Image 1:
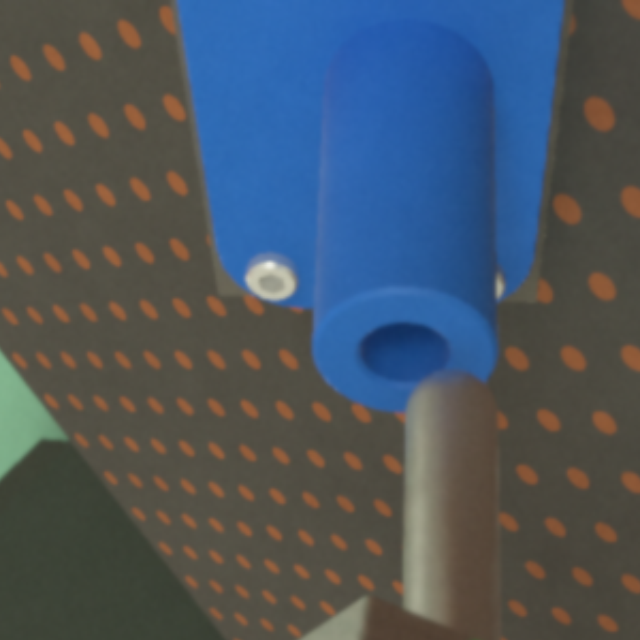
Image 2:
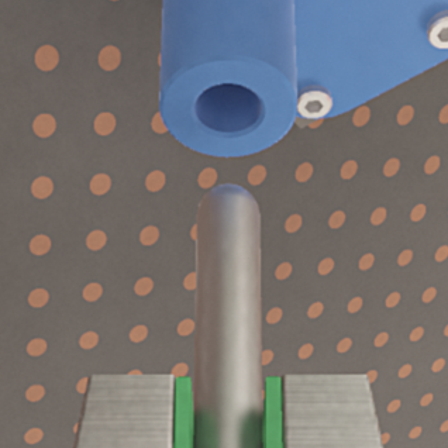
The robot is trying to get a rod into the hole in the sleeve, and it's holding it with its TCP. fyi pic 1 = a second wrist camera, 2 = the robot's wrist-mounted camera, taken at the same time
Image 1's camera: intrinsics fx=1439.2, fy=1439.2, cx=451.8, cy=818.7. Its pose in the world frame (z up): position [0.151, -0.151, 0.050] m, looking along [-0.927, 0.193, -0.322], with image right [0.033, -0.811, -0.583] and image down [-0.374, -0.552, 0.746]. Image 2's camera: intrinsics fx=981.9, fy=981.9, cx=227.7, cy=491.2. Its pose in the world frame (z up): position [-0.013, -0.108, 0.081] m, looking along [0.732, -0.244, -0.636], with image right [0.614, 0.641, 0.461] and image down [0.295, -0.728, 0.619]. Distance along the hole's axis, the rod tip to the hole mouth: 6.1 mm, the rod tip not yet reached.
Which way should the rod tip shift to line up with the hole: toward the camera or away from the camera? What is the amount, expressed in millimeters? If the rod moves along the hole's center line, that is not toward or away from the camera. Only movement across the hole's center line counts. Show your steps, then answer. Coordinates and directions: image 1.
Image 1: tip at [451, 380], hole at [405, 357]
Image 2: tip at [228, 191], hole at [228, 111]
Let g be the gap along the axis, d the offset away from image 1's camera, and s the offset to the right in image 1
s ≈ 3.8 mm
In image 1 it looks 1.6 mm out along the axis: 0.77 g + 0.64 d - 0.01 s = 1.6
In image 2 it looks 8.6 mm out along the axis: 0.73 g - 0.53 d + 0.43 s = 8.6
Solving: g = 6.1 mm, d = -4.8 mm
So: 4.8 mm away
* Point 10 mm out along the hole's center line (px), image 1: [403, 457]
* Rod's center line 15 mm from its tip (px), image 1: [451, 544]
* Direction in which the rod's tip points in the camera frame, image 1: [0.00, -0.93, 0.37]
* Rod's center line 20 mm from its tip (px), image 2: [228, 343]
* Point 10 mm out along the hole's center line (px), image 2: [228, 184]
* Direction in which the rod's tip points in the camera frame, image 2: [0.00, -0.93, 0.37]
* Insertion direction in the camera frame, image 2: [0.00, -0.93, 0.37]
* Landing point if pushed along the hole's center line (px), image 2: [228, 149]
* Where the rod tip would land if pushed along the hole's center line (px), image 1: [451, 318]
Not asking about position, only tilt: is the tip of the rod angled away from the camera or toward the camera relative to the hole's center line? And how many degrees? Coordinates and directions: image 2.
0°
